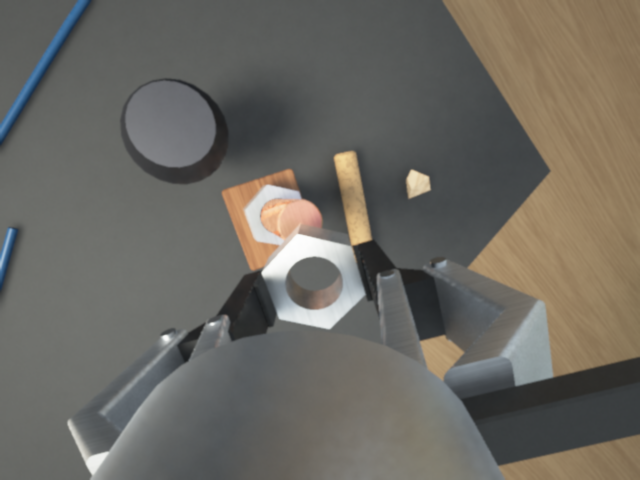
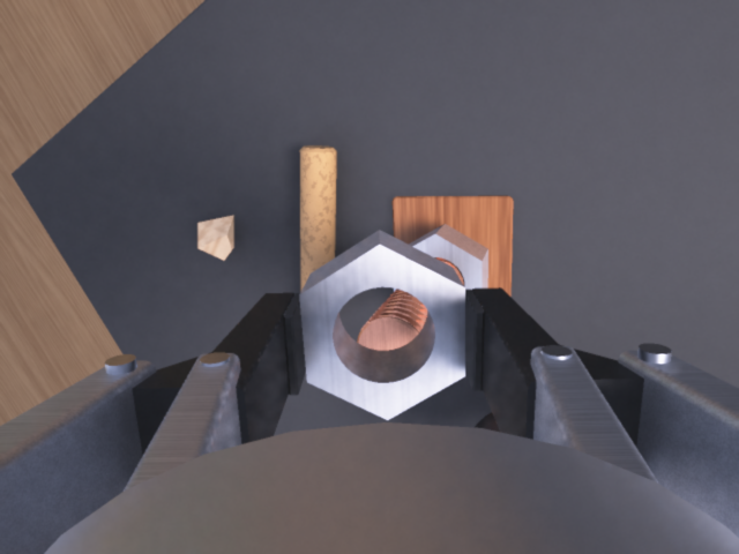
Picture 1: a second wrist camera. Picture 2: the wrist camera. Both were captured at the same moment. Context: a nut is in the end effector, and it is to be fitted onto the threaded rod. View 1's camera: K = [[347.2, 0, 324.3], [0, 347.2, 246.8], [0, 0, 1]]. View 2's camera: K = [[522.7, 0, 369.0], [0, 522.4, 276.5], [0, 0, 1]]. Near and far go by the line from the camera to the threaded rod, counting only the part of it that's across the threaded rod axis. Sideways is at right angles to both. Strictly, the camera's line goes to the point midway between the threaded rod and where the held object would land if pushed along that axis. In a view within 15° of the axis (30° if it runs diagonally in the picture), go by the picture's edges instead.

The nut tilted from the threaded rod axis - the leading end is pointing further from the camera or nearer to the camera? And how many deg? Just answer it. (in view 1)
further, 11°
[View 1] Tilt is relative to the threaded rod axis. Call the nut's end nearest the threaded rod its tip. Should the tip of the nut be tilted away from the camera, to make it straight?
No
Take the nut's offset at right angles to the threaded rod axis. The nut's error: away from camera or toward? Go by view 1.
Away from the camera.
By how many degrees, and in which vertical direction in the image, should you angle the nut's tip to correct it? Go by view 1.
15° down
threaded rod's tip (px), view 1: [300, 223]
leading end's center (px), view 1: [314, 267]
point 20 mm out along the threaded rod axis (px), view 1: [311, 226]
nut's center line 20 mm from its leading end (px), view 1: [314, 283]
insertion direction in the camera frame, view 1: [-0.30, -0.14, 0.94]
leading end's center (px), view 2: [383, 309]
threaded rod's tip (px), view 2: [390, 352]
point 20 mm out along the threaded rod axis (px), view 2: [369, 383]
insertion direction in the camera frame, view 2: [0.33, -0.30, 0.89]
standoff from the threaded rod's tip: 14 mm
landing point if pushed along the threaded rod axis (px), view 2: [397, 292]
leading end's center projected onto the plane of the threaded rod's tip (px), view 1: [307, 262]
